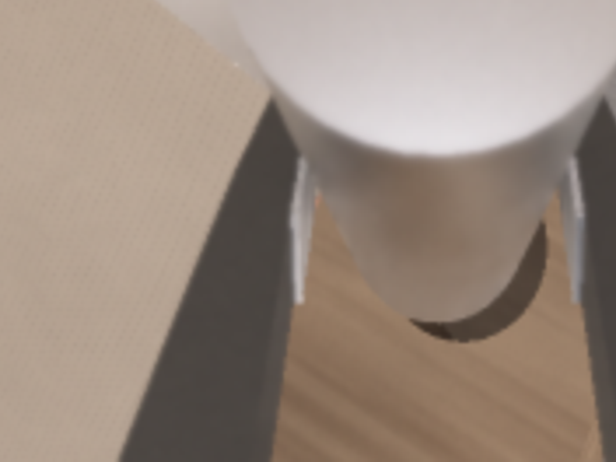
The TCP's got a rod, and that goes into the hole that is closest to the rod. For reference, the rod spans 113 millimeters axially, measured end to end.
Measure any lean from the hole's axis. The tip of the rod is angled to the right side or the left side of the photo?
It is angled to the left side.
